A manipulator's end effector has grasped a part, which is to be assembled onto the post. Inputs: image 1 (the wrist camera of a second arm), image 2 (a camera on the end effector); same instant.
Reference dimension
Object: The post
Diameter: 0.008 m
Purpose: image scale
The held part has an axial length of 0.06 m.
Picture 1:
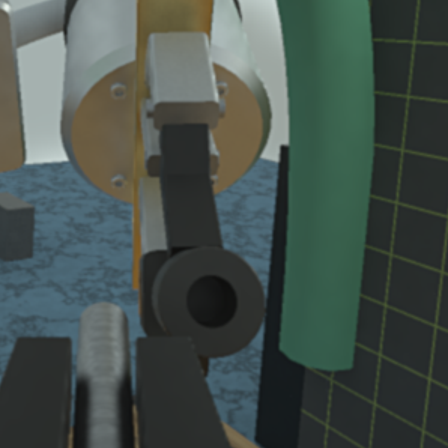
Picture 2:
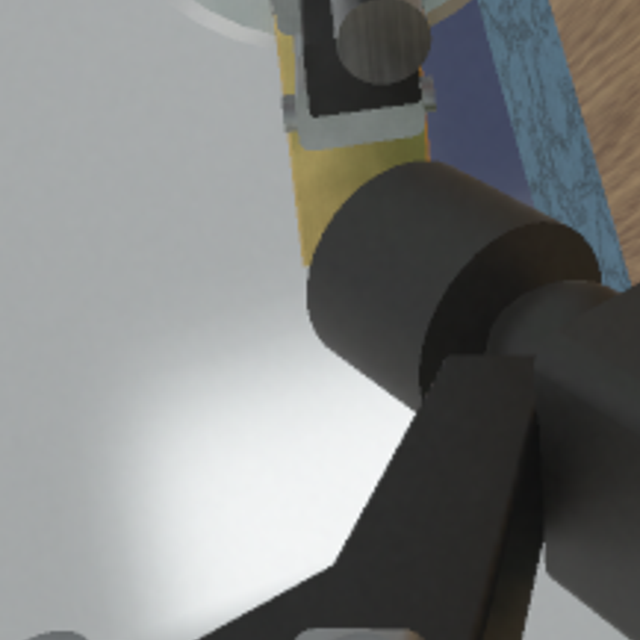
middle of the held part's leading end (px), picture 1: [211, 301]
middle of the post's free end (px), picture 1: [103, 324]
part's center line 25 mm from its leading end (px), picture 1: [194, 295]
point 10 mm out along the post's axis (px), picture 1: [103, 291]
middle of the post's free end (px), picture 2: [384, 41]
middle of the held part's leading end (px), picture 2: [399, 260]
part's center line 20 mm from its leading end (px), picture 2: [546, 351]
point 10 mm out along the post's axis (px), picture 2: [393, 83]
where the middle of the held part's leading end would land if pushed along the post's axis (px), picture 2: [394, 229]
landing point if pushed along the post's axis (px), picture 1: [217, 320]
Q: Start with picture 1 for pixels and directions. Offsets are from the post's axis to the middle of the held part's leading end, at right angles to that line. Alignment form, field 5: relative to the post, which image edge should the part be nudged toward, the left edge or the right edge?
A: Left edge
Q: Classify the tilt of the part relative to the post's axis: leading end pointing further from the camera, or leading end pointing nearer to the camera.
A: nearer
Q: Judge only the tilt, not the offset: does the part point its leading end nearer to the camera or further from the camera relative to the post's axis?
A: nearer
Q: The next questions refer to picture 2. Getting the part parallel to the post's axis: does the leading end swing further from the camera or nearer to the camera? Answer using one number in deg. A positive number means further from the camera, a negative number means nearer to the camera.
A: 3
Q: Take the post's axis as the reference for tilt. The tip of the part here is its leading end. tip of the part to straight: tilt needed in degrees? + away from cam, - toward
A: +3°
